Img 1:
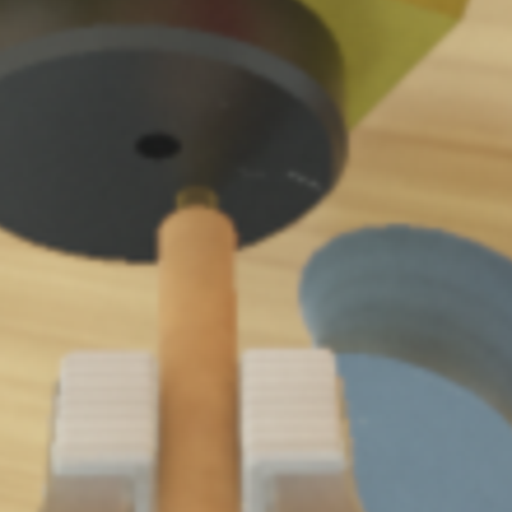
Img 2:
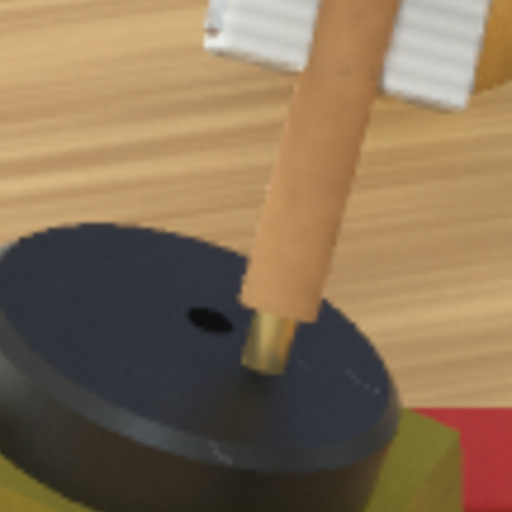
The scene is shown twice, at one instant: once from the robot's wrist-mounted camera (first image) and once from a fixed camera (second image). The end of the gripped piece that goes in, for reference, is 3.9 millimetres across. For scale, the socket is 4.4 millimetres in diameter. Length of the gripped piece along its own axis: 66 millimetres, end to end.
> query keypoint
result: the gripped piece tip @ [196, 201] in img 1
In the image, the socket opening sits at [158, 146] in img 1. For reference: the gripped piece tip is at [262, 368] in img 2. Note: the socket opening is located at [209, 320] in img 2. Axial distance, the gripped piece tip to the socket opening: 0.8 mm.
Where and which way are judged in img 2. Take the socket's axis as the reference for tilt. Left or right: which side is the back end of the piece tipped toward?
Left

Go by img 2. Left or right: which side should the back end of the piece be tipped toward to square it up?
Right

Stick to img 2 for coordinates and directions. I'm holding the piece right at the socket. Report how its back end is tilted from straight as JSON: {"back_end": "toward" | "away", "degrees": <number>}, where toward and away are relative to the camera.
{"back_end": "away", "degrees": 19}

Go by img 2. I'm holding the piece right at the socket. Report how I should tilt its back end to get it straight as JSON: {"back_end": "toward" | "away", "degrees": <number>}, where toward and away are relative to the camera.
{"back_end": "toward", "degrees": 19}

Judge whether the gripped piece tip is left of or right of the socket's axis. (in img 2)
right

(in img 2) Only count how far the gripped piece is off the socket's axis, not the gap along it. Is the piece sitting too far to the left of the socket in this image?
No

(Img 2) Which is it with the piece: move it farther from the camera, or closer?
Move it farther from the camera, 6.9 mm.

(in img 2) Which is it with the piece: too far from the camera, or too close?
Too close to the camera, 6.9 mm.
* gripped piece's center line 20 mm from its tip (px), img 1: [198, 342]
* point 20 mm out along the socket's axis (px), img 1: [153, 336]
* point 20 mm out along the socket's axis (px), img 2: [275, 130]
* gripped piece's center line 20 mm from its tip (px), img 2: [319, 152]
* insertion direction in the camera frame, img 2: [-0.35, 0.79, 0.50]
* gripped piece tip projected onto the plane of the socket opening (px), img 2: [259, 375]
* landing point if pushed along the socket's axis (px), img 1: [196, 194]

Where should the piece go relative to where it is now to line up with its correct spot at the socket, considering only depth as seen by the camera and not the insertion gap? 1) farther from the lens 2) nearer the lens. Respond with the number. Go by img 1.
2

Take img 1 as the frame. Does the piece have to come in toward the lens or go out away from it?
in
